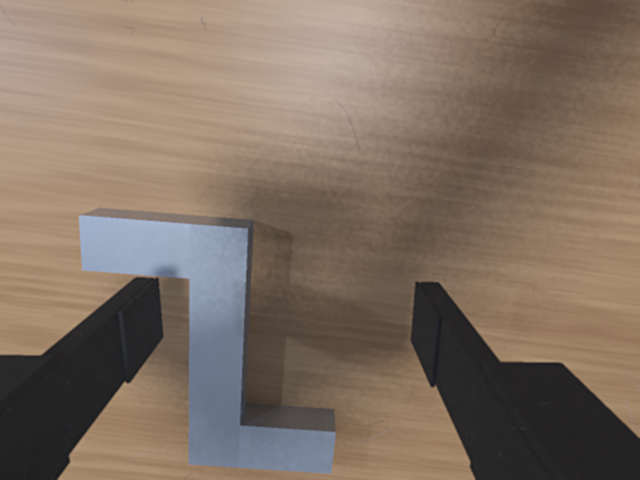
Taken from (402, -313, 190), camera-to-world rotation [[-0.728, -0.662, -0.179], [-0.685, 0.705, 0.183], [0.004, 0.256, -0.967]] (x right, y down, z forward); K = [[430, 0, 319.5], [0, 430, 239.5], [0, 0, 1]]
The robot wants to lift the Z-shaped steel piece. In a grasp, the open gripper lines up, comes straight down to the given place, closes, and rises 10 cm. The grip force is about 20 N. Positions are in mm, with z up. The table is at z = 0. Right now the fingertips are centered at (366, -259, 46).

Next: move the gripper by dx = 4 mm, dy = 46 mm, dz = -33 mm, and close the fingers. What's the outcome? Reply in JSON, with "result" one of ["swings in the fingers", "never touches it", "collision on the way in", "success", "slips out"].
{"result": "success"}
